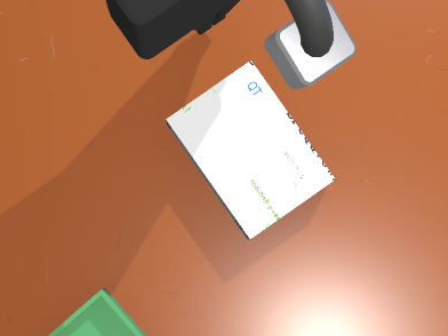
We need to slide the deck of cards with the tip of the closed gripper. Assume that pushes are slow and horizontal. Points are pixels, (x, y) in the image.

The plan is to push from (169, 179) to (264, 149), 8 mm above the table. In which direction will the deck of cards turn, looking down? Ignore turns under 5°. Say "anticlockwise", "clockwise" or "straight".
straight
